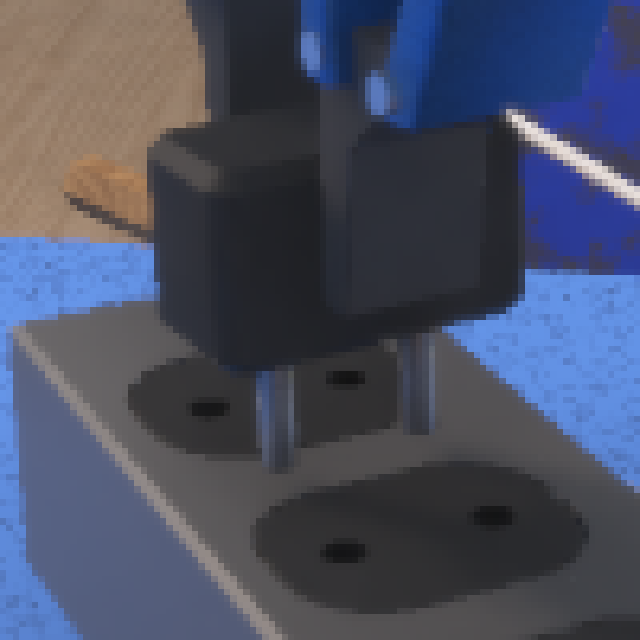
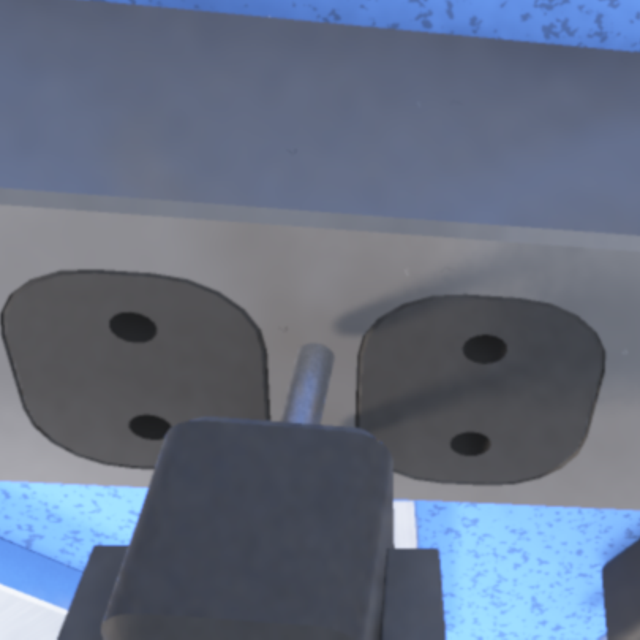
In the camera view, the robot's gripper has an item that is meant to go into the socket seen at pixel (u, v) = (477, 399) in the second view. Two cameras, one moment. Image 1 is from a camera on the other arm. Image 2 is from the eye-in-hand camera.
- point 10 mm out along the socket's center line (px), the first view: (418, 457)
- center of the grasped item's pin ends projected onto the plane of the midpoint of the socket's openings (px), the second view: (323, 389)
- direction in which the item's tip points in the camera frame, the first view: [0.00, 0.95, 0.32]

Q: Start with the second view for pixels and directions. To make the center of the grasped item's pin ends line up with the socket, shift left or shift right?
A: right
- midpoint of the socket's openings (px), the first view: (419, 534)
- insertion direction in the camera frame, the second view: [-0.03, -0.69, 0.72]
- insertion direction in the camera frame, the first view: [-0.05, 0.93, 0.37]
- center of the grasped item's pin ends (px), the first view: (350, 448)

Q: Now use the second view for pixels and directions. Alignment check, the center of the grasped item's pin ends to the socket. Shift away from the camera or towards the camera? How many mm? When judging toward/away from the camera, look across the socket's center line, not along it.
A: away, 0.3 mm

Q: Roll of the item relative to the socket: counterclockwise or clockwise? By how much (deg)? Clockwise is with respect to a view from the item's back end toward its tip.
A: counterclockwise, 3.2 degrees
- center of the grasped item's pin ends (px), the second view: (321, 403)
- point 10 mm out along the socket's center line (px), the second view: (477, 465)
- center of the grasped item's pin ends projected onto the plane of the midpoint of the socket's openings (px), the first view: (351, 464)
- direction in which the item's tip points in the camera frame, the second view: [0.04, -0.69, 0.72]
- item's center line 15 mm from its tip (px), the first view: (344, 332)
